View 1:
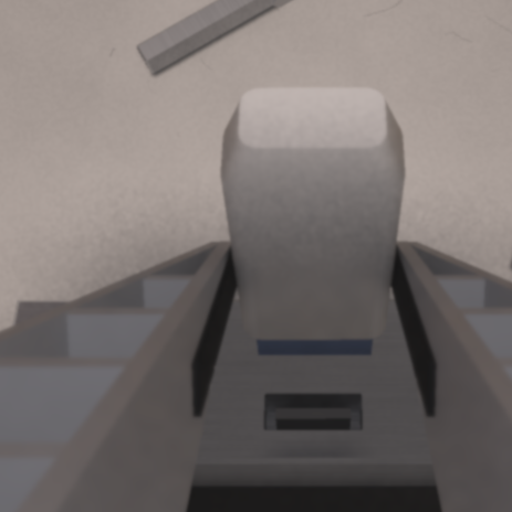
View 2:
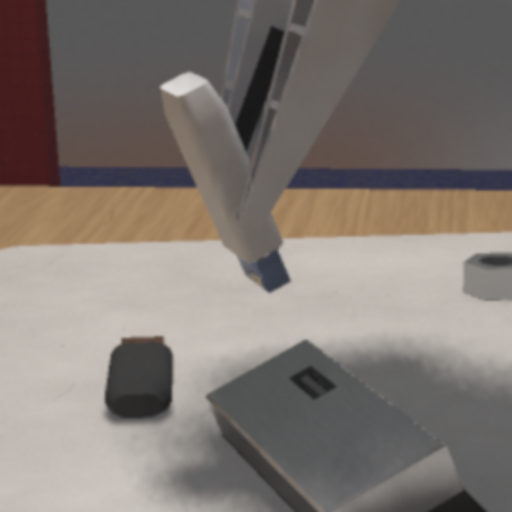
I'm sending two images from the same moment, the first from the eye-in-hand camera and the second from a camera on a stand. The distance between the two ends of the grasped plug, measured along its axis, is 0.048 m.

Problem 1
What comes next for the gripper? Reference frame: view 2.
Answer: It's lined up and straight, so slide it straight in.
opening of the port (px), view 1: (313, 411)
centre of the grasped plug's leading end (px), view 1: (314, 337)
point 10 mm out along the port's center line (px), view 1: (313, 387)
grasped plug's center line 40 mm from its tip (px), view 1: (313, 166)
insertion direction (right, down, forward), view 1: [0.00, 0.55, 0.84]
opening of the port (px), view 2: (312, 382)
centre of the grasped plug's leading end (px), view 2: (268, 278)
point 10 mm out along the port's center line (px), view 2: (297, 346)
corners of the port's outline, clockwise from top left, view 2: (288, 378), (310, 365), (337, 386), (314, 400)
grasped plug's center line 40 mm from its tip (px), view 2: (198, 118)
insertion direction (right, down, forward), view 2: [0.36, 0.80, 0.48]
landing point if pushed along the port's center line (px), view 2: (312, 381)
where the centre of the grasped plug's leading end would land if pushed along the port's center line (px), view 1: (314, 412)
